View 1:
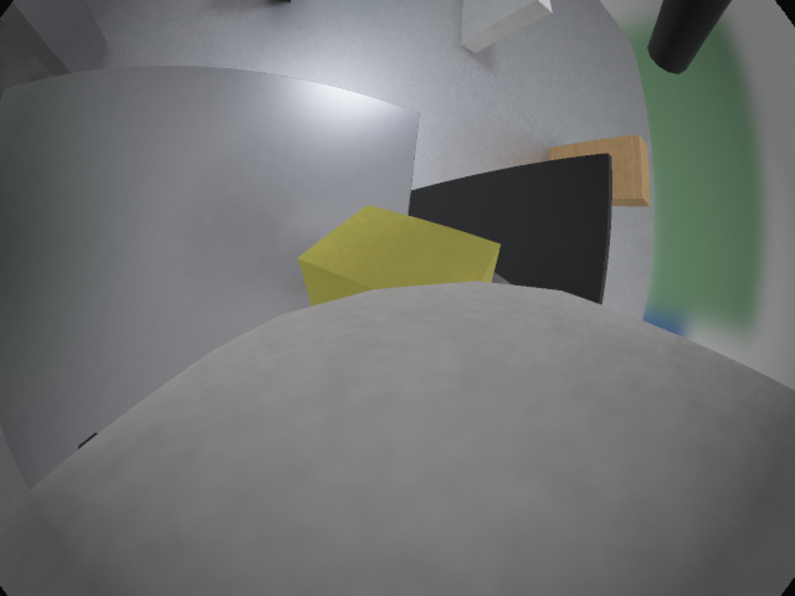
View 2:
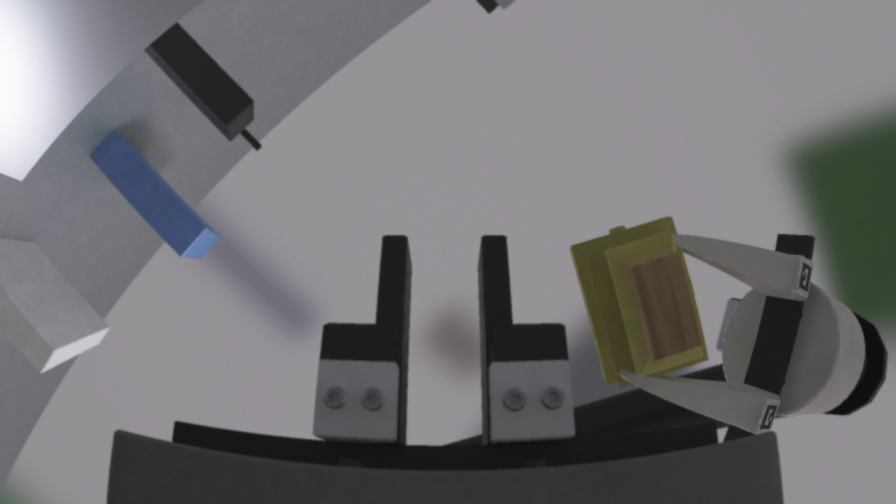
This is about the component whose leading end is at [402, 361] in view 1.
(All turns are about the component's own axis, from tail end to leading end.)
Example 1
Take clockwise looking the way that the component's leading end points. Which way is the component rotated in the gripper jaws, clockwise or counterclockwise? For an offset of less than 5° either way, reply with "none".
Clockwise

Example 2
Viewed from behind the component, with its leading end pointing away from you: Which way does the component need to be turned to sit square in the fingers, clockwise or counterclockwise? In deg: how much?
31° counterclockwise

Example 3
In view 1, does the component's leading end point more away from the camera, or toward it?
Away

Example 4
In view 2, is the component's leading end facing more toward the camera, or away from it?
Toward
